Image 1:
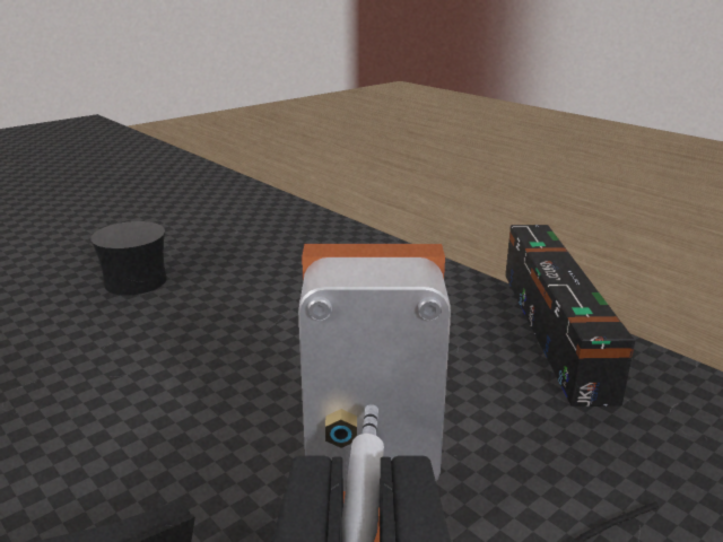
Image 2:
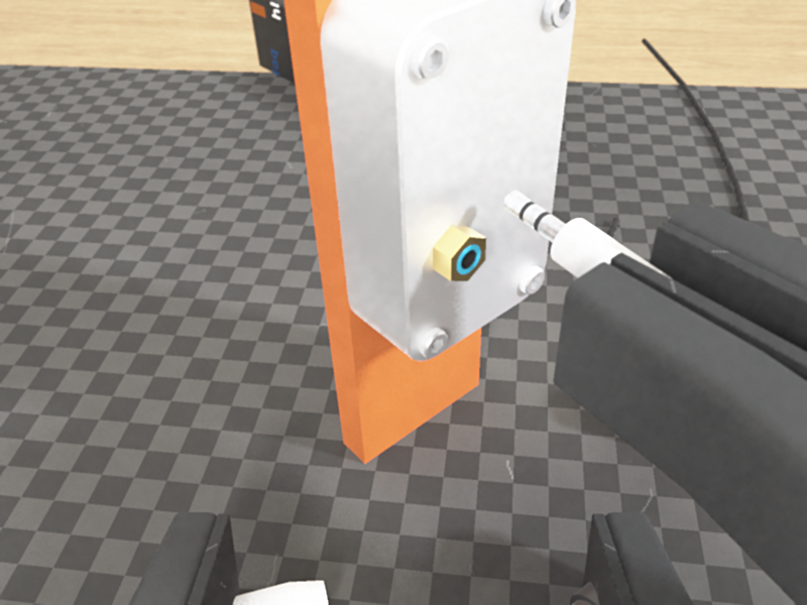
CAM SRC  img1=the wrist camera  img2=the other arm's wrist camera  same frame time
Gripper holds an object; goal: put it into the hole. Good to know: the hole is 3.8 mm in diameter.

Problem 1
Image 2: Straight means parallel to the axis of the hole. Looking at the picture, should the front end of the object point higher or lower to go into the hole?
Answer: lower

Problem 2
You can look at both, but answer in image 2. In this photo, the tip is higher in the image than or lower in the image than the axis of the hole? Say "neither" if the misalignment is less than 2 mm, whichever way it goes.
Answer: Higher

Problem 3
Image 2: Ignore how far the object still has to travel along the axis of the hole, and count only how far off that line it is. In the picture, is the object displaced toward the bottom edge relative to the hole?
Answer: No
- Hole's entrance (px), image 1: (341, 434)
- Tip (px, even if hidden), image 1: (371, 408)
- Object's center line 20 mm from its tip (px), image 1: (365, 463)
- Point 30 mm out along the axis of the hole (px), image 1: (337, 519)
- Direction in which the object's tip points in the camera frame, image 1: [0.08, -0.47, 0.88]
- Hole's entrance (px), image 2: (468, 259)
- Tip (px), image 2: (509, 198)
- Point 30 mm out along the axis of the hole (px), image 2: (608, 349)
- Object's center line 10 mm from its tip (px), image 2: (551, 227)
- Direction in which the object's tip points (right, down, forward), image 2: [-0.59, -0.55, 0.59]
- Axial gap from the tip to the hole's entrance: 0.1 cm
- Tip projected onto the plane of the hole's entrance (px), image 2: (504, 195)
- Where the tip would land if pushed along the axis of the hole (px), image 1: (371, 405)

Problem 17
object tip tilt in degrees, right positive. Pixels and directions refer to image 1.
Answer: 5

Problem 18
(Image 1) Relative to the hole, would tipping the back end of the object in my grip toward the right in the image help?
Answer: Yes
